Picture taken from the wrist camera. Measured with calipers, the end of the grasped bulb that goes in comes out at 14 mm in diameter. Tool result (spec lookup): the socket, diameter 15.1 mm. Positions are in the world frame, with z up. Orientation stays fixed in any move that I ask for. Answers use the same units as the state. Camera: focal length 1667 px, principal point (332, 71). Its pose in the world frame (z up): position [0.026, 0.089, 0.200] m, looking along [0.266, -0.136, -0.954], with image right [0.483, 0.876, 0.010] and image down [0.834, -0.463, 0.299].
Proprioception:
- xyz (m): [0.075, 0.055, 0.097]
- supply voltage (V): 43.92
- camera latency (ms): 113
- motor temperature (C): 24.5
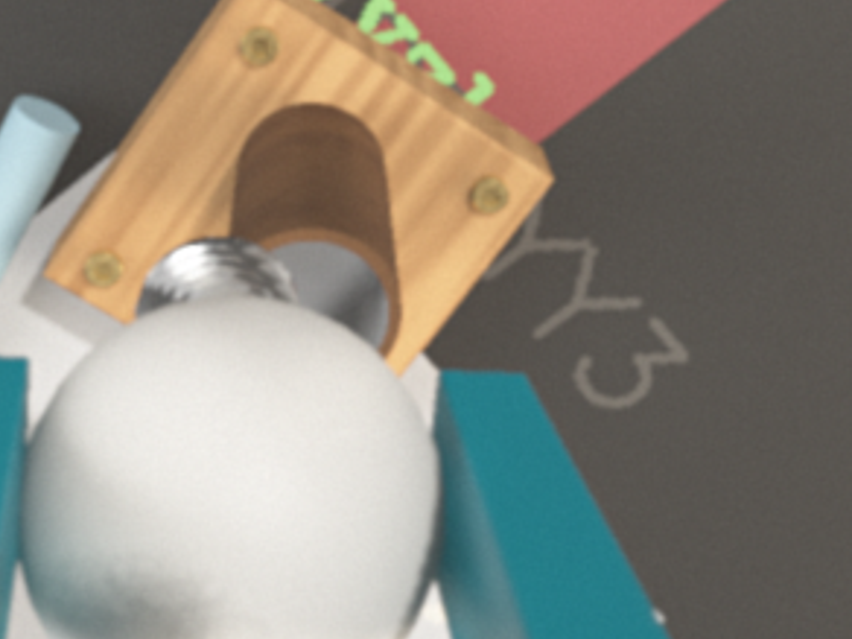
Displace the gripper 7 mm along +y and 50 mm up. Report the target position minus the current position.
[0.000, 0.007, 0.050]
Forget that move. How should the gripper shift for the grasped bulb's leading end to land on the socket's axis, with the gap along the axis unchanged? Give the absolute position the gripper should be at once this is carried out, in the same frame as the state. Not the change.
[0.087, 0.057, 0.097]
